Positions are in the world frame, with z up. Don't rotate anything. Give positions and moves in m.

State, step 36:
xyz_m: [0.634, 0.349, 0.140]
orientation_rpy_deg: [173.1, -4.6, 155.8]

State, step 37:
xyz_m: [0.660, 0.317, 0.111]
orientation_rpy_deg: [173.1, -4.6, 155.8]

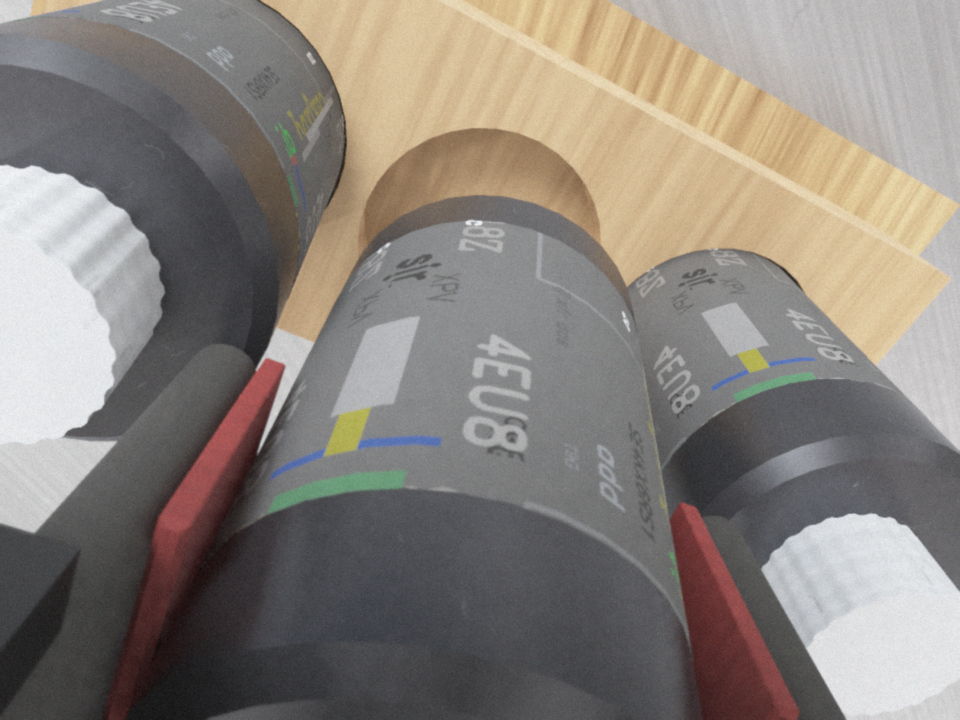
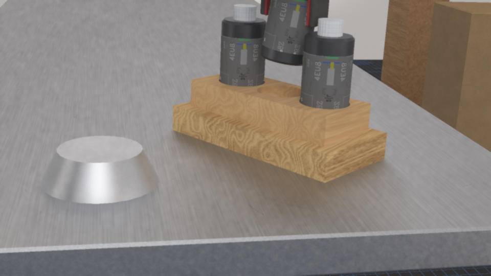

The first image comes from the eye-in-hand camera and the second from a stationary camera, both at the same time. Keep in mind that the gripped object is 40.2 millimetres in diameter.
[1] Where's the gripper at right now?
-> [0.660, 0.317, 0.111]
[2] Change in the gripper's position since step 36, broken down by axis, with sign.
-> [0.026, -0.032, -0.029]
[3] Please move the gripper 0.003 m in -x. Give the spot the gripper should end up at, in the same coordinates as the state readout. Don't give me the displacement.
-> [0.657, 0.317, 0.111]
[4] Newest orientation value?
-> [173.1, -4.6, 155.8]
